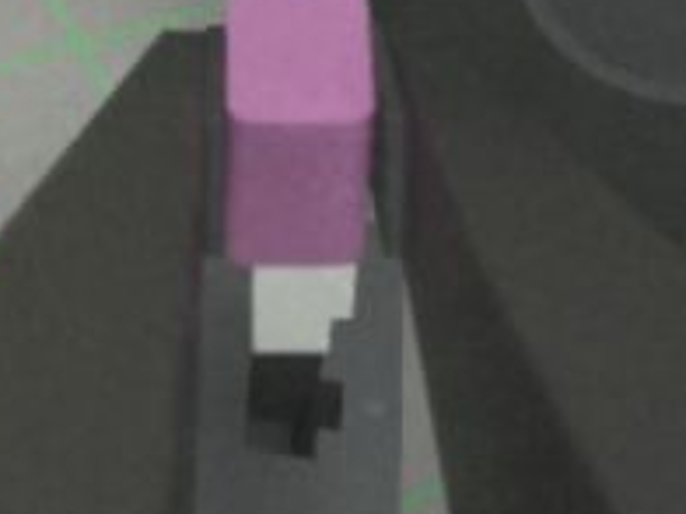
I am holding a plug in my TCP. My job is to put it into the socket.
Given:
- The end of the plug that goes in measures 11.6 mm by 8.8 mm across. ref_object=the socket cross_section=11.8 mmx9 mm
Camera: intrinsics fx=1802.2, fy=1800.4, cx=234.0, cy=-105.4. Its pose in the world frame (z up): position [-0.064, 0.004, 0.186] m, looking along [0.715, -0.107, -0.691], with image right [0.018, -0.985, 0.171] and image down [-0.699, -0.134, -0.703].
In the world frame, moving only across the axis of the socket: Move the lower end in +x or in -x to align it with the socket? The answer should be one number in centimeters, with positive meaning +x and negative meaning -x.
-0.4
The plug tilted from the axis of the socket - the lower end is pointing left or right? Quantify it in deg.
Right, 10 deg
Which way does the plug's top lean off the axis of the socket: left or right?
Left
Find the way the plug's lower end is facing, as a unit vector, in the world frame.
[-0.02, -0.17, -0.99]
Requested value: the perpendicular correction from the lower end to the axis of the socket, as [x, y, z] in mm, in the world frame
[-4.0, -1.5, 0.0]
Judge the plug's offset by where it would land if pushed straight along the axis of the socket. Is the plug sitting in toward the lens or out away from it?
out
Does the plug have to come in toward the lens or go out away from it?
in
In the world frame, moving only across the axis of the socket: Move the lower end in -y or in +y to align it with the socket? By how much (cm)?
-y, 0.2 cm
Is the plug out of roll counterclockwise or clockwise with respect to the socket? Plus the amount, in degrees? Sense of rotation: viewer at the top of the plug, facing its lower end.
Counterclockwise, 4 deg
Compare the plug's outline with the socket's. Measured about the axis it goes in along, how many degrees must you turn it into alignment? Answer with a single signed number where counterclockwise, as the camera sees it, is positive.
-4 degrees
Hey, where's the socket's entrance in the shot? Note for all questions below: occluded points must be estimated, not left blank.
(283, 397)
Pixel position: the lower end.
(289, 296)
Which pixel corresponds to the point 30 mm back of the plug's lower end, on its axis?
(297, 79)
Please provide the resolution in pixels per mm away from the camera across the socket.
9.4
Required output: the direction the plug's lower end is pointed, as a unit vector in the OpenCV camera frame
[0.00, 0.73, 0.68]
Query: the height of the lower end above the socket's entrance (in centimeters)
1.1 cm
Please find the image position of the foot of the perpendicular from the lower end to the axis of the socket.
(306, 336)
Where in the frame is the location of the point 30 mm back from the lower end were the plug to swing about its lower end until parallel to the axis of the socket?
(361, 89)
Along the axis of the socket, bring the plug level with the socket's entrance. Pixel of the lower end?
(268, 357)
